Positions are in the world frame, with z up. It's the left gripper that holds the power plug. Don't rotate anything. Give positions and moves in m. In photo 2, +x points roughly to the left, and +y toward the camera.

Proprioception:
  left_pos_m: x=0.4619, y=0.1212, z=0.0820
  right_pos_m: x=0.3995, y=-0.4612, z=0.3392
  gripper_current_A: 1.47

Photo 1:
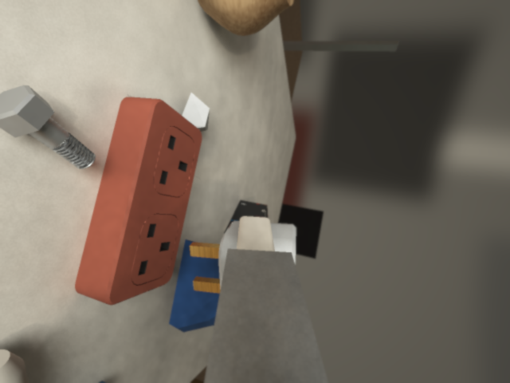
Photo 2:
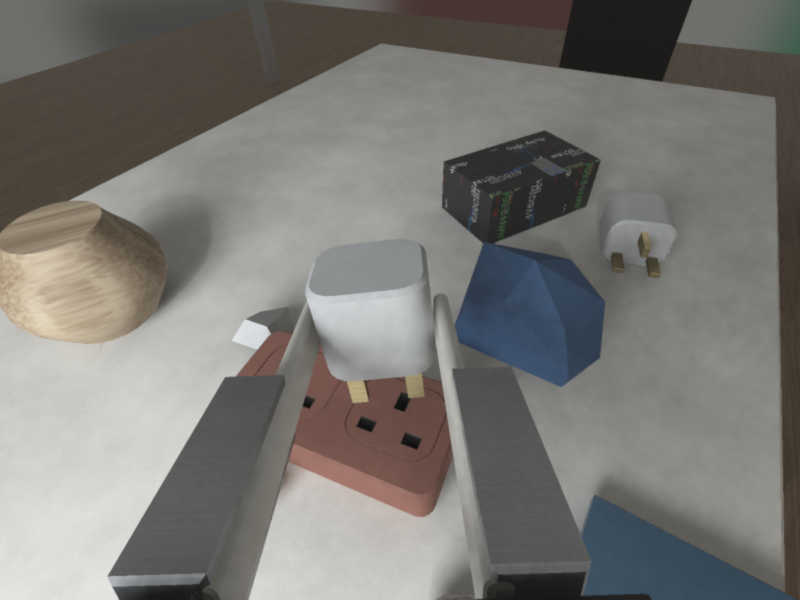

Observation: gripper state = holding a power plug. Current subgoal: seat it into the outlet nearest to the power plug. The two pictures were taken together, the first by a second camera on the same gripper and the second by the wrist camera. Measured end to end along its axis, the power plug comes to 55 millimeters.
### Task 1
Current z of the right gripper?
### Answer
0.3392
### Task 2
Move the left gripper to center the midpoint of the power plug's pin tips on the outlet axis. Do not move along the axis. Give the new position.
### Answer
x=0.4599, y=0.1204, z=0.0820
